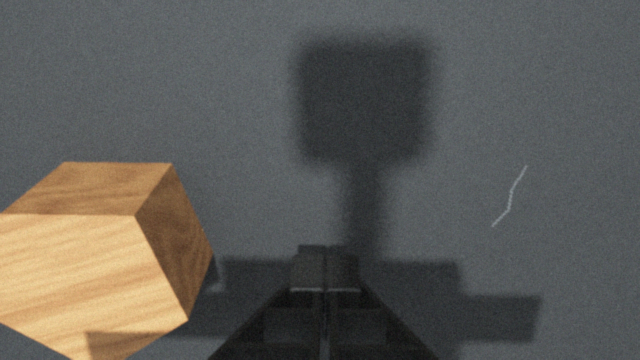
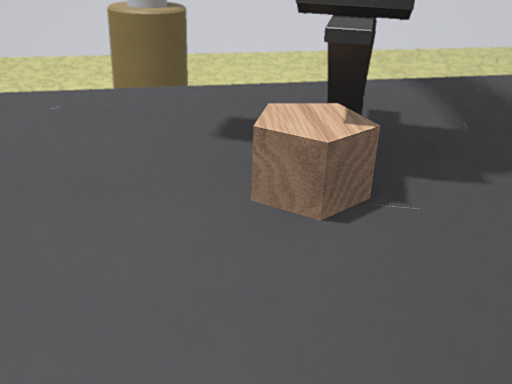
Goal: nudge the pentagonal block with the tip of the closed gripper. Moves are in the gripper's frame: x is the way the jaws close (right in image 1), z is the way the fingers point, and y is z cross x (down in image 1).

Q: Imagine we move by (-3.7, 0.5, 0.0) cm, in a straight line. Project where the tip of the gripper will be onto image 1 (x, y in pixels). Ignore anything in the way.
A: (207, 292)

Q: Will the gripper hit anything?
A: Yes.
